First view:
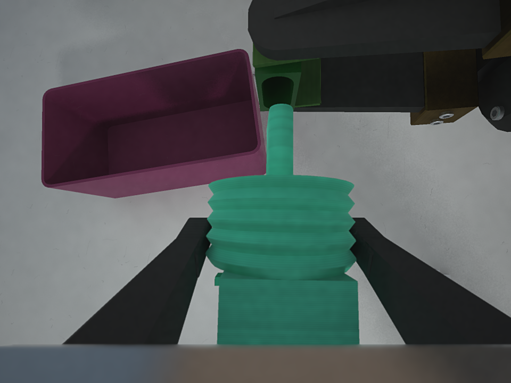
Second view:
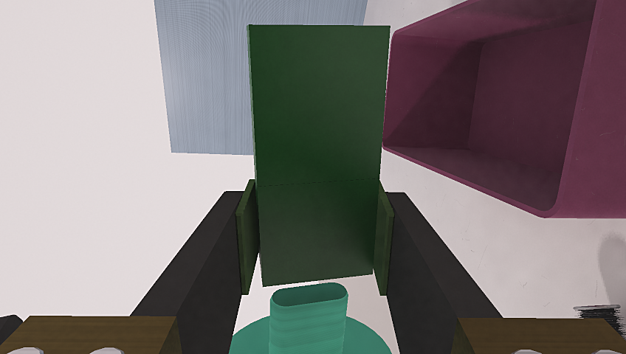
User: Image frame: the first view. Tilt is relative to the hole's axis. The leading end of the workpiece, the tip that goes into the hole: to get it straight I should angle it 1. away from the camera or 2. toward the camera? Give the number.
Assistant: 2
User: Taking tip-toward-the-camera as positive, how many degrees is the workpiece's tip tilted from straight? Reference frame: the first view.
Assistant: -3 degrees
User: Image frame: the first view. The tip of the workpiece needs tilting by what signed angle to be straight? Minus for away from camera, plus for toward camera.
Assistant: +3°
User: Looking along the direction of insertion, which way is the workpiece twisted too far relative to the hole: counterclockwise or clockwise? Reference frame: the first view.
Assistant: clockwise
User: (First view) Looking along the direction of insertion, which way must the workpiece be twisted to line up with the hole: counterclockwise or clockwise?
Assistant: counterclockwise
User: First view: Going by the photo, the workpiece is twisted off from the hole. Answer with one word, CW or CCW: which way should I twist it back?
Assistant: CCW
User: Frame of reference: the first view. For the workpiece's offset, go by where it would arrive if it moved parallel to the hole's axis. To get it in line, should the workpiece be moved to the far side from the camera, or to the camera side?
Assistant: To the far side from the camera, 1.1 mm.
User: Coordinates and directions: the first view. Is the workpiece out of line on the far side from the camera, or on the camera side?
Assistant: On the camera side, 1.1 mm.
